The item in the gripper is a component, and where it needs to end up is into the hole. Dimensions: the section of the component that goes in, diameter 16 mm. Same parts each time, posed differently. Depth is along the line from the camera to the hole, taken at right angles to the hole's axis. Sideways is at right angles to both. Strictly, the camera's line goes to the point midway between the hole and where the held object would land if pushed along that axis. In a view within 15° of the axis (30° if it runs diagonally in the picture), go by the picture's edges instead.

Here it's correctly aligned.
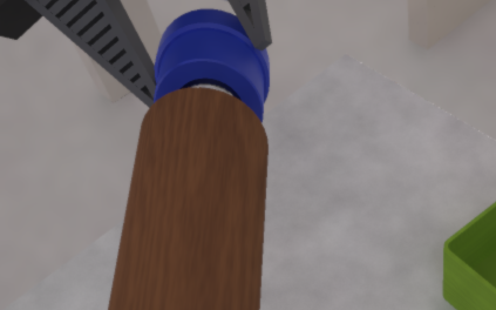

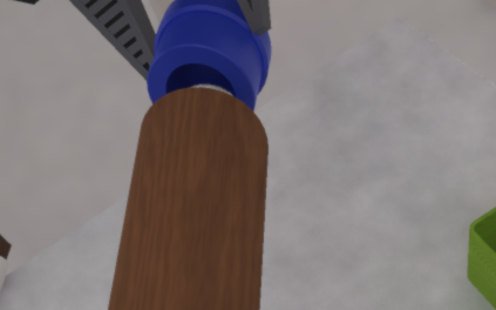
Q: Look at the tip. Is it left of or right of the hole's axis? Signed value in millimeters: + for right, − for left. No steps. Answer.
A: 2.8

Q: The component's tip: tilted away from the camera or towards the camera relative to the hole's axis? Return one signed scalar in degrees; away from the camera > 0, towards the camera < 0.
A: 6.0

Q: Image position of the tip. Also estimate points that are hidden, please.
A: x=209, y=113

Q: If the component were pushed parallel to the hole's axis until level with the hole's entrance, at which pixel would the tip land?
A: x=212, y=102

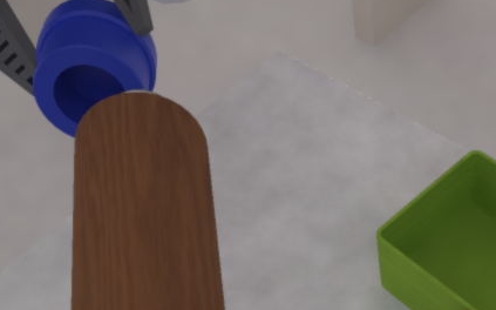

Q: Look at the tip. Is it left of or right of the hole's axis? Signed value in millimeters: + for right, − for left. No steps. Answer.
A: 11.6

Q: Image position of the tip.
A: x=141, y=119

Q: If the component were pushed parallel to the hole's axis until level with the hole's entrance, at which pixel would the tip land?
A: x=144, y=99

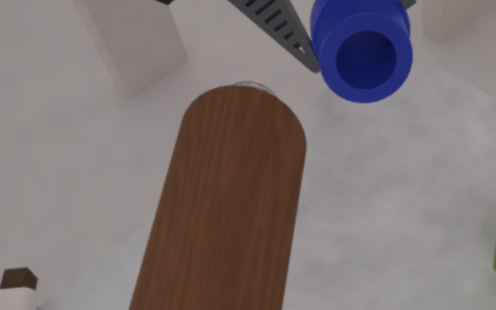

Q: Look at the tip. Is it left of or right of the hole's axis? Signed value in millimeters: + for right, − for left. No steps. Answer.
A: -30.0

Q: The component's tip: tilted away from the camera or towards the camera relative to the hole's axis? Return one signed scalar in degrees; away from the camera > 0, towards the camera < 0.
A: -0.1

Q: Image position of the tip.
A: x=251, y=110

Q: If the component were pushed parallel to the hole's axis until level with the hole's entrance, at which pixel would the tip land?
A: x=252, y=57

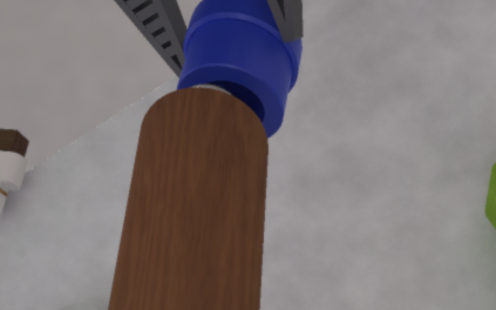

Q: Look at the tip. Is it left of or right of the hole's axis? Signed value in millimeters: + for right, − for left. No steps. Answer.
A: -4.3

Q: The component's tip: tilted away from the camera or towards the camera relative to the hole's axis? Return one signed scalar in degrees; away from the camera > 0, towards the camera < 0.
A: 17.4

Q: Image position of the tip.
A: x=209, y=113

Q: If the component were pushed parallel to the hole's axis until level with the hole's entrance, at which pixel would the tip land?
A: x=211, y=105

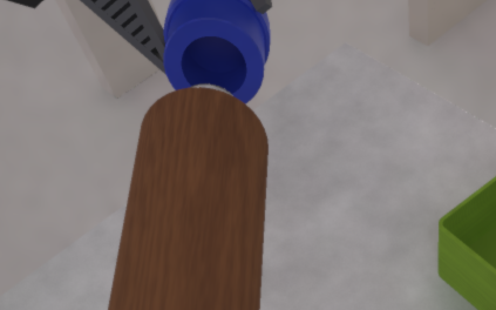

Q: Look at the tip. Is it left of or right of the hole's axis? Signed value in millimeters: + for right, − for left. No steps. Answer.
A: 0.1

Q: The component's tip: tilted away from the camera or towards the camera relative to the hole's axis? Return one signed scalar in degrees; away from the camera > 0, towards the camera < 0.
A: 0.0

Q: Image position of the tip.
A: x=209, y=113

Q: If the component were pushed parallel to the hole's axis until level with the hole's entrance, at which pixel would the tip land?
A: x=214, y=68

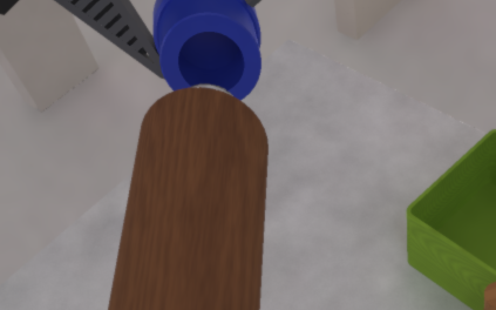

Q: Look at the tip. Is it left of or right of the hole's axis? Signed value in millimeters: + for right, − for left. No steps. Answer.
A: -2.1

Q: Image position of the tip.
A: x=209, y=113

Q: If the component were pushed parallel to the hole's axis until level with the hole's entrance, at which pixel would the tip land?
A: x=204, y=71

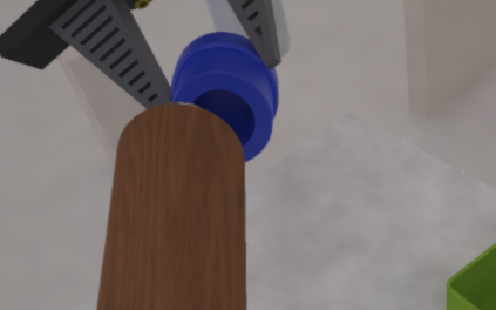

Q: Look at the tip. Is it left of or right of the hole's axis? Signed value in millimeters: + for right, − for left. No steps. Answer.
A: -8.4

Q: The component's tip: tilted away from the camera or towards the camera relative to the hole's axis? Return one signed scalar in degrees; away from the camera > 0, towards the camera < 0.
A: -2.0

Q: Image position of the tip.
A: x=184, y=131

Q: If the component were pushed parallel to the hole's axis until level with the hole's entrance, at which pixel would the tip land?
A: x=187, y=115
